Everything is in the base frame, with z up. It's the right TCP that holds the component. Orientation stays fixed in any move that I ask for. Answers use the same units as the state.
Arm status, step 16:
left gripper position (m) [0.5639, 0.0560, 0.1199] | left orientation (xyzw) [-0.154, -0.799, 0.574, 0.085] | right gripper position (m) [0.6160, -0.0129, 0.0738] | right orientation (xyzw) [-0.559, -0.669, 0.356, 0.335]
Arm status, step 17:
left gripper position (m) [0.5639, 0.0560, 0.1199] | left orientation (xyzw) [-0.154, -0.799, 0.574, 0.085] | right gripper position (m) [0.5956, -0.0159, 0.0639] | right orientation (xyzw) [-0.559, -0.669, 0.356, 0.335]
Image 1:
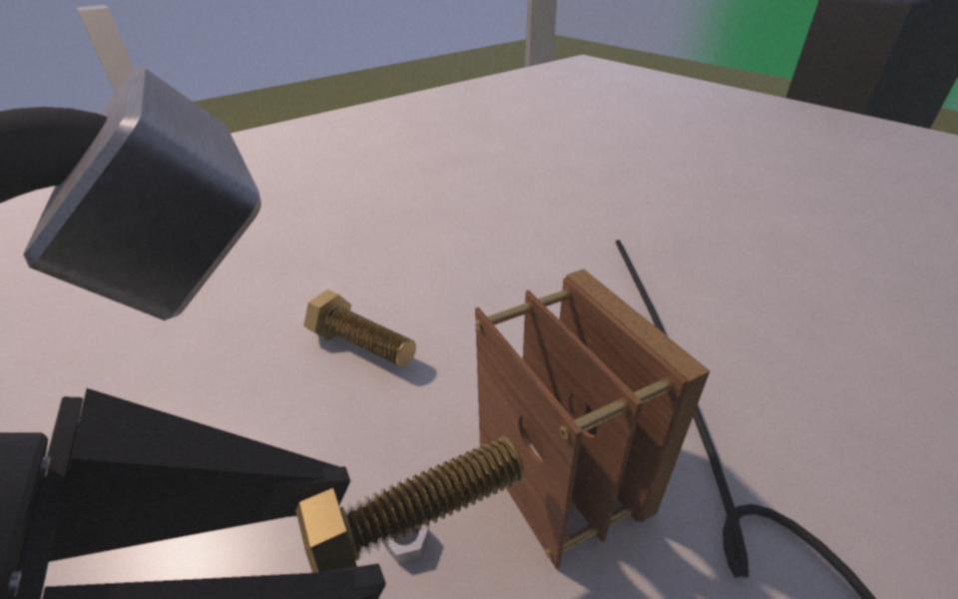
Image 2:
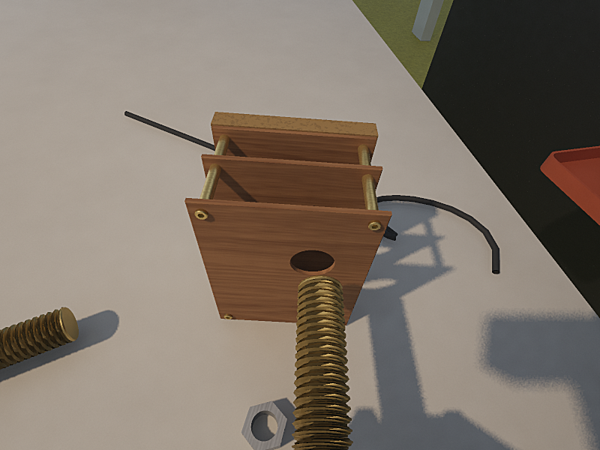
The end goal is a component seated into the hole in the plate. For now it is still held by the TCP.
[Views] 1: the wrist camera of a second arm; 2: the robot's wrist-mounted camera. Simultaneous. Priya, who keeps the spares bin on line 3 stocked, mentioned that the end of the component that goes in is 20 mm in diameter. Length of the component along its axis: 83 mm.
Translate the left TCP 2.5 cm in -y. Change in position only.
[0.0000, -0.0250, 0.0000]
